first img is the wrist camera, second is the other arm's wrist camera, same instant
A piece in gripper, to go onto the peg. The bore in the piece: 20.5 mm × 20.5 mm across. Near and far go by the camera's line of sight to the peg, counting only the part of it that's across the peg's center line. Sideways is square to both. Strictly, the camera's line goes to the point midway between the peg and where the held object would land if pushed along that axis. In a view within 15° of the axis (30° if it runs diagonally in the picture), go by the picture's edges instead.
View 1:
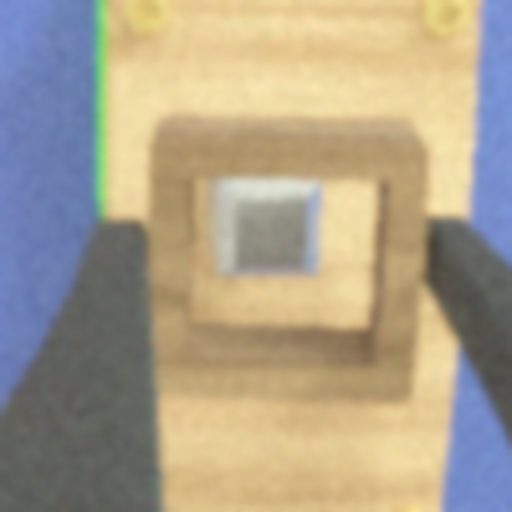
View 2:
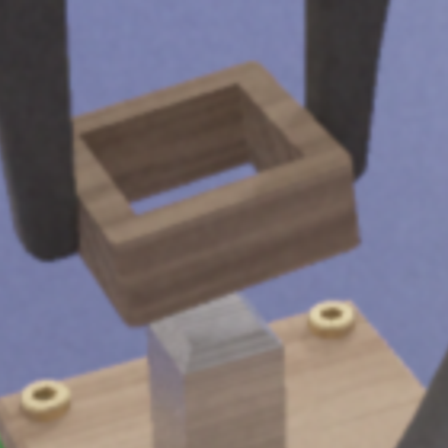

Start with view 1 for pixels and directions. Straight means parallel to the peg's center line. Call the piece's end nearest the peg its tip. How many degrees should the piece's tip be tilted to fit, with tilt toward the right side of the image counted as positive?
-5°
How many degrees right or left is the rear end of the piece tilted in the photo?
5° left.
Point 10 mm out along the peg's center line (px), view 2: (210, 247)
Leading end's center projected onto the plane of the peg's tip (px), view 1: (272, 212)
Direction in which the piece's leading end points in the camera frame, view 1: [0.11, -0.24, 0.96]
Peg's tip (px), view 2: (213, 318)
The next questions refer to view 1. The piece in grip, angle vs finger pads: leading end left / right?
Right
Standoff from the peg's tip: 1.10 cm
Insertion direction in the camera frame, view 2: [-0.02, 0.91, 0.41]
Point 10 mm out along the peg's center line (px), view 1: (280, 259)
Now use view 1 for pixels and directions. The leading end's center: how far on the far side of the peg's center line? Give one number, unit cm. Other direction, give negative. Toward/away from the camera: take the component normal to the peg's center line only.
-0.24
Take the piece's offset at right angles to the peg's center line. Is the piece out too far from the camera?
No
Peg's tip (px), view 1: (271, 233)
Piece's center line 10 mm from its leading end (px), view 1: (285, 269)
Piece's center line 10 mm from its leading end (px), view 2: (191, 157)
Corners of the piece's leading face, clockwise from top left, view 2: (48, 212), (267, 138), (365, 247), (129, 333)
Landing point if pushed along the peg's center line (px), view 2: (206, 307)
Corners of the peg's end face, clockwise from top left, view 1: (236, 198), (308, 198), (305, 266), (234, 267)
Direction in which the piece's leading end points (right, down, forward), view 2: [0.08, 0.89, 0.45]
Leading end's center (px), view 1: (283, 240)
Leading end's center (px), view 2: (203, 229)
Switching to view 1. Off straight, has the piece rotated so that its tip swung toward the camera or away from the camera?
Away from the camera
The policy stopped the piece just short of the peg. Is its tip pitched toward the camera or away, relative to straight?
Its tip is pitched away from the camera.
